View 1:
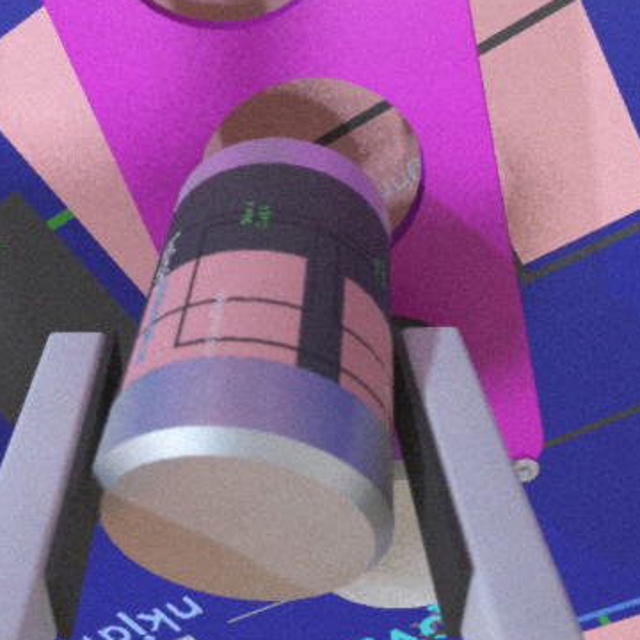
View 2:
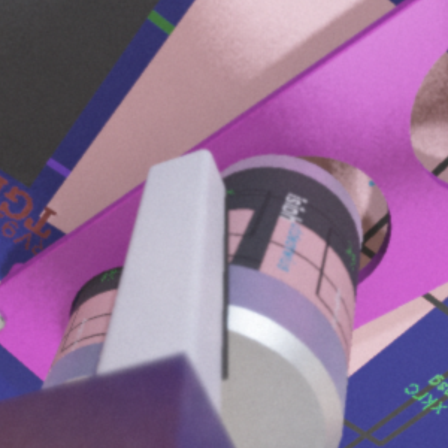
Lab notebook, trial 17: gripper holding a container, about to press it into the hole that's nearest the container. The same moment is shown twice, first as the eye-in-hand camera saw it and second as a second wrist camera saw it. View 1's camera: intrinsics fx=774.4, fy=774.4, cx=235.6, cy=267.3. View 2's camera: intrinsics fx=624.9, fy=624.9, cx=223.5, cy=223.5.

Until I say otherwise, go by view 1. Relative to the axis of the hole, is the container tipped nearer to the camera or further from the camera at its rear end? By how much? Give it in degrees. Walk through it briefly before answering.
Leading end at (282, 221)
50 mm back along its center line: (243, 481)
If it were straight, that would be at (290, 438)
The difference has a component of 47.0 px further from the camera
At about 6.1 px/mm, that's 47.0 / 6.1 = 7.7 mm
Its rear end leans asin(7.7 / 50) = 9° that way, so its leading end points nearer to the camera
Answer: 9 degrees further

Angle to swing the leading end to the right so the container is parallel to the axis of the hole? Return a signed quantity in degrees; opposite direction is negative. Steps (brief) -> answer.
Leading end at (282, 221)
50 mm back along its center line: (243, 481)
If it were straight, that would be at (290, 438)
The difference has a component of 52.7 px to the left
At about 8.58 px/mm, that's 52.7 / 8.58 = 6.1 mm
Its rear end leans asin(6.1 / 50) = 7° that way, so its leading end points to the right
Answer: -7

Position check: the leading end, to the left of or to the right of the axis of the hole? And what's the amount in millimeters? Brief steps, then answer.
Leading end at (282, 221), hole at (311, 187)
Gap along the axis ≈ 3.2 mm
Pushed straight in, it lands at (282, 212)
Its miss has a component of 31.2 px to the left
Scale that way ≈ 5.94 px/mm
Offset = 31.2 / 5.94 = 5.3 mm
Answer: 5.3 mm left

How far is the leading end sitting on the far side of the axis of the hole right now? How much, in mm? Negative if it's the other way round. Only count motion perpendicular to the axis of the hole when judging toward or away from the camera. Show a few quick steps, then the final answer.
View 1: leading end at (282, 221), hole at (311, 187)
View 2: leading end at (278, 228), hole at (305, 233)
Let g be the gap along the axis, d the offset away from view 1's camera, and s the offset to the right in view 1
s ≈ -5.2 mm
In view 1 it looks 5.1 mm out along the axis: 0.45 g + 0.89 d + 0.04 s = 5.1
In view 2 it looks -5.5 mm across the axis (right is positive): -0.97 d + 0.26 s = -5.5
Solving: g = 3.3 mm, d = 4.3 mm
Answer: 4.3
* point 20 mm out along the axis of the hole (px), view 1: (318, 249)
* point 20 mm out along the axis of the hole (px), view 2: (312, 286)
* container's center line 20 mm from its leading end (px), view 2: (261, 276)
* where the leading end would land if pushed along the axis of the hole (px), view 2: (278, 221)

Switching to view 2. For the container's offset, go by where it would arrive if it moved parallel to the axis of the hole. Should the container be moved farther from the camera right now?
Yes

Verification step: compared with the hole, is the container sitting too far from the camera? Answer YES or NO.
NO
